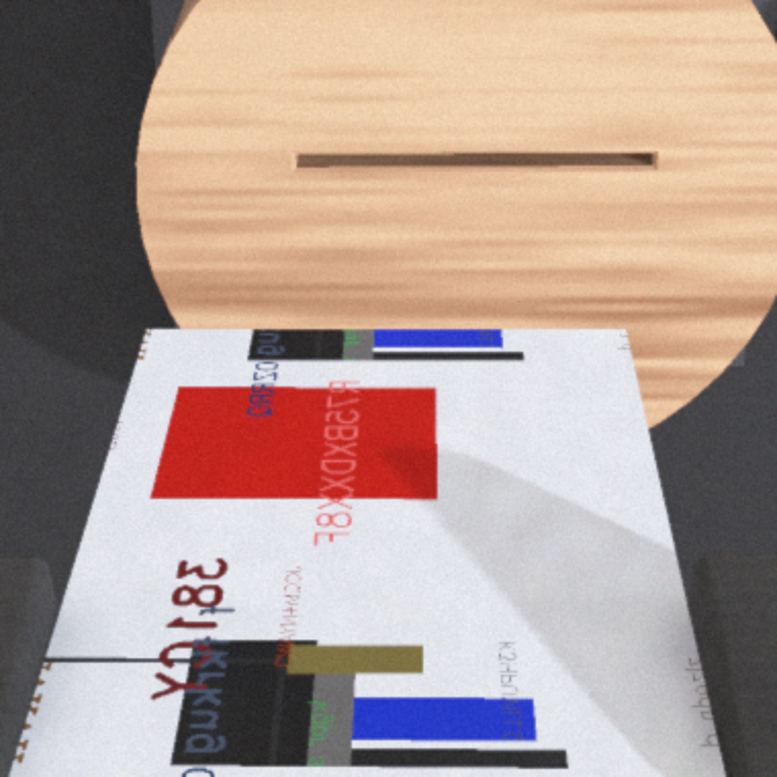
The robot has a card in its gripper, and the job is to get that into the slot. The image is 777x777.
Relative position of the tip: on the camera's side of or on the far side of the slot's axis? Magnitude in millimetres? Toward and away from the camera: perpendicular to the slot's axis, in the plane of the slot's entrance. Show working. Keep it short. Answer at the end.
Tip at (385, 331), slot at (474, 161)
Gap along the axis ≈ 69.2 mm
Pushed straight in, it lands at (391, 100)
Its miss has a component of 64.3 px towards the camera
Scale that way ≈ 5.99 px/mm
Offset = 64.3 / 5.99 = 10.7 mm
=> camera's side, 10.7 mm
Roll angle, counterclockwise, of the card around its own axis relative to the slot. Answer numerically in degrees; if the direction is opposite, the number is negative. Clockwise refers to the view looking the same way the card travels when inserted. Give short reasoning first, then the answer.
Across its tip, its midline runs from (159, 331) to (612, 332)
Matched to the slot, that would run from (159, 331) to (612, 332)
So it's rolled about 0°
=> 0
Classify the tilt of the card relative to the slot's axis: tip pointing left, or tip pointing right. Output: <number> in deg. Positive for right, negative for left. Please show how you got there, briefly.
Tip at (385, 331)
50 mm back along its center line: (372, 631)
If it were straight, that would be at (377, 631)
The difference has a component of 4.8 px left
At about 11.78 px/mm, that's 4.8 / 11.78 = 0.4 mm
Its back end leans asin(0.4 / 50) = 0° that way
=> 0
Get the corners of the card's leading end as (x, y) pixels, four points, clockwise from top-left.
(159, 328), (613, 328), (612, 335), (160, 334)
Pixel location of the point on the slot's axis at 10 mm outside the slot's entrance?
(476, 189)
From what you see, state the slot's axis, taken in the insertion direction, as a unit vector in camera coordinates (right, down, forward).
[0.01, -0.41, 0.91]
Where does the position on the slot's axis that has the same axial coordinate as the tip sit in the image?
(496, 409)
